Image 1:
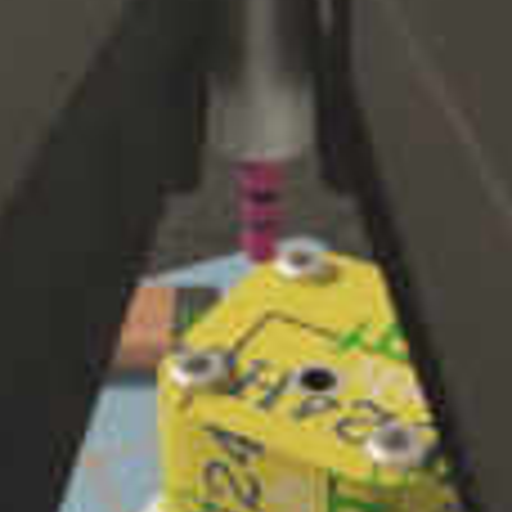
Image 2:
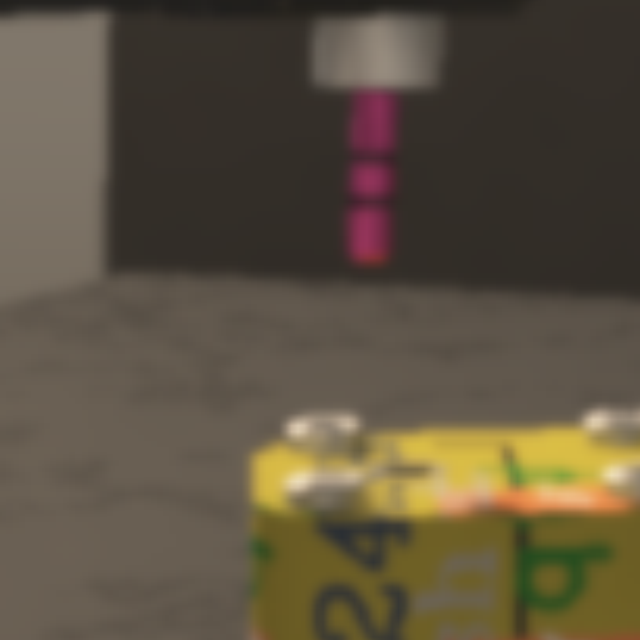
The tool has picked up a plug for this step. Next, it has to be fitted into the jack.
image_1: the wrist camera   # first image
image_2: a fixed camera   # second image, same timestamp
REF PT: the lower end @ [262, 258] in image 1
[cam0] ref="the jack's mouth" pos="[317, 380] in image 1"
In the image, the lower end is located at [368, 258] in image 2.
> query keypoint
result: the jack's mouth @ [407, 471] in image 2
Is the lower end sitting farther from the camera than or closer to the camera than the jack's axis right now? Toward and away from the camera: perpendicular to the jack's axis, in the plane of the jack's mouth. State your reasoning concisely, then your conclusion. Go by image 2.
Image 2: lower end at [368, 258], jack at [407, 471]
Image 1: lower end at [262, 258], jack at [317, 380]
Let g be the gap along the axis, d the offset away from image 2's camera, and s the offset to the right in image 2
s ≈ -3.3 mm
In image 2 it looks 16.7 mm out along the axis: 0.98 g + 0.18 d = 16.7
In image 1 it looks -6.2 mm across the axis (right is positive): -0.88 d + 0.47 s = -6.2
Solving: g = 16.1 mm, d = 5.3 mm
=> Farther

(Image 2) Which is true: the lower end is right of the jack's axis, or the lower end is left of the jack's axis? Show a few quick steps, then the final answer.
Lower end at [368, 258], jack at [407, 471]
Gap along the axis ≈ 16.0 mm
Pushed straight in, it lands at [365, 459]
Its miss has a component of 42.5 px left
Scale that way ≈ 12.82 px/mm
Offset = 42.5 / 12.82 = 3.3 mm
=> Left
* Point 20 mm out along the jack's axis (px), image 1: [323, 226]
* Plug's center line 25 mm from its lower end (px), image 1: [260, 37]
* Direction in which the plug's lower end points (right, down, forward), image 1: [0.00, 0.90, 0.43]
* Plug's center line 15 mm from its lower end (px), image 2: [377, 71]
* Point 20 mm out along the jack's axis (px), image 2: [411, 217]
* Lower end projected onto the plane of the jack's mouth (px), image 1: [260, 380]

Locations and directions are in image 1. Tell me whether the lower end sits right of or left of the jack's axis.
Left

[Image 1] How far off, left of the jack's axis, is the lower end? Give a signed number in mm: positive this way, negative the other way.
6.3
